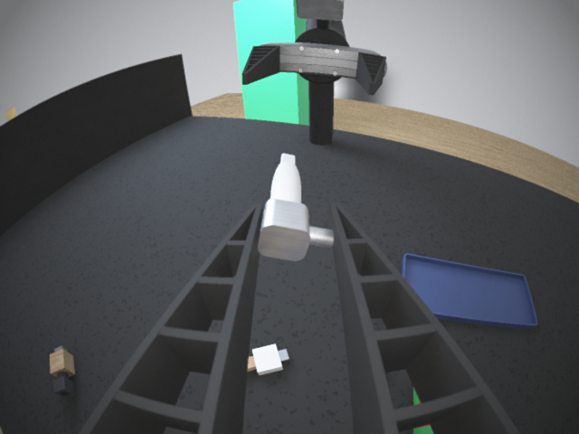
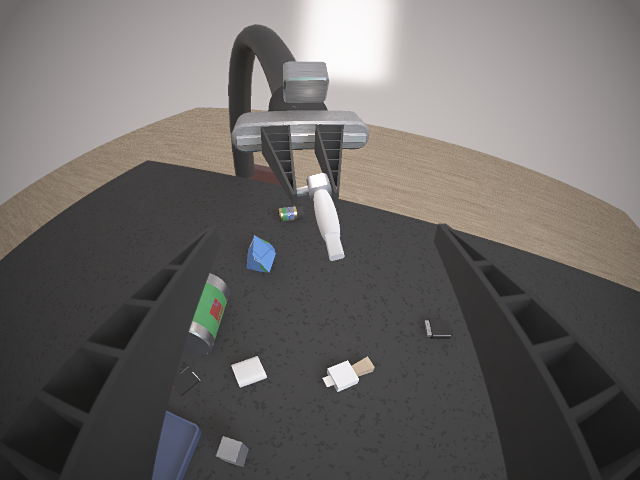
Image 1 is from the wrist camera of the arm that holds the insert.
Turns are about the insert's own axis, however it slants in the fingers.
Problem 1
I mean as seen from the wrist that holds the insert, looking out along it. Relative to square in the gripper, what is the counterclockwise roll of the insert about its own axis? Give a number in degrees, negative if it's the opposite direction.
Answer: -14
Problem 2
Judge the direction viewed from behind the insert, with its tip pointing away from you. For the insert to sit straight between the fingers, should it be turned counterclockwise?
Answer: yes
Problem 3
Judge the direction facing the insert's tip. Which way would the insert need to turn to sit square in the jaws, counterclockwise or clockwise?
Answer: clockwise
